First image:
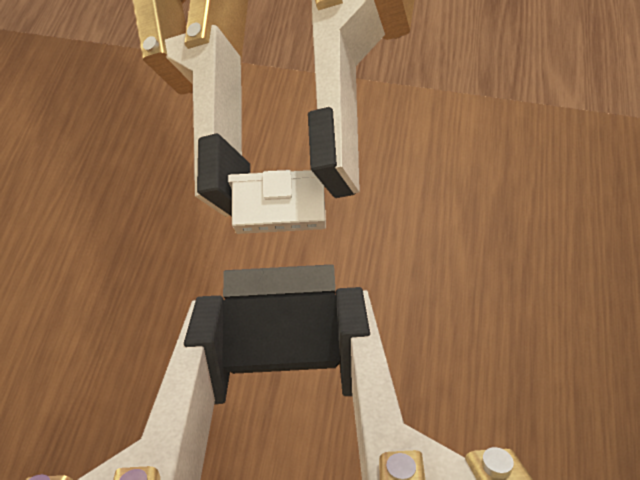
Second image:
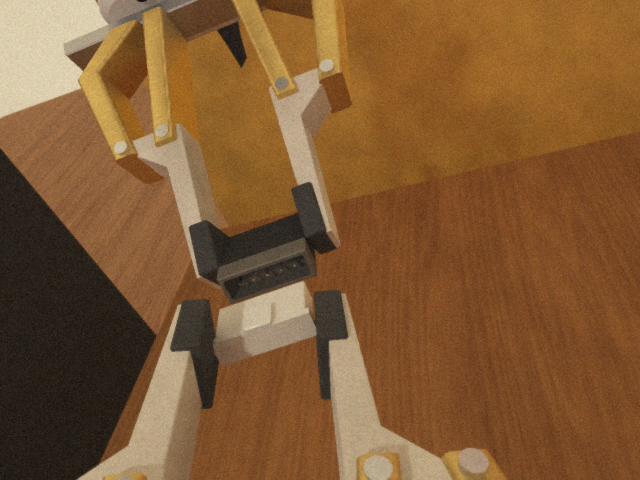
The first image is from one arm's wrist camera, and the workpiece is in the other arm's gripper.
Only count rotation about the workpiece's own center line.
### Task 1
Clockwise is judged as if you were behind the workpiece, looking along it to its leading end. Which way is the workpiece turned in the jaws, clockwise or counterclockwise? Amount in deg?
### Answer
18° counterclockwise

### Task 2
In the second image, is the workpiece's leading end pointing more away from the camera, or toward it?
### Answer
away

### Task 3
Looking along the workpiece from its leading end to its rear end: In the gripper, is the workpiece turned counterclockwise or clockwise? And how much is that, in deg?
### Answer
18° clockwise
